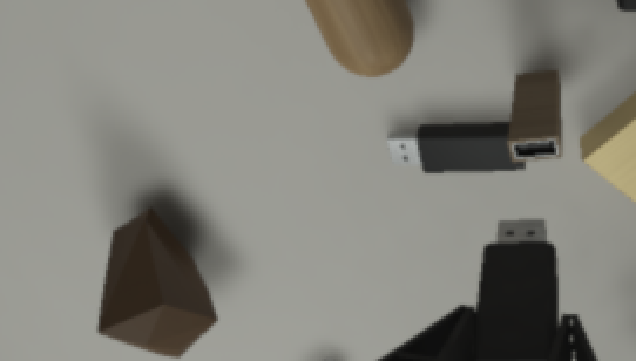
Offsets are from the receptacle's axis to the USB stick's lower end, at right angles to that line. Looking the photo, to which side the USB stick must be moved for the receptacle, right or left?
Right
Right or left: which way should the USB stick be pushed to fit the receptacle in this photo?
It should be pushed to the right.
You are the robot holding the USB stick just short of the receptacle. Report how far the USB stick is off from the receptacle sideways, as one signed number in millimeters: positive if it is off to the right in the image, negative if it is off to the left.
-2.6 mm
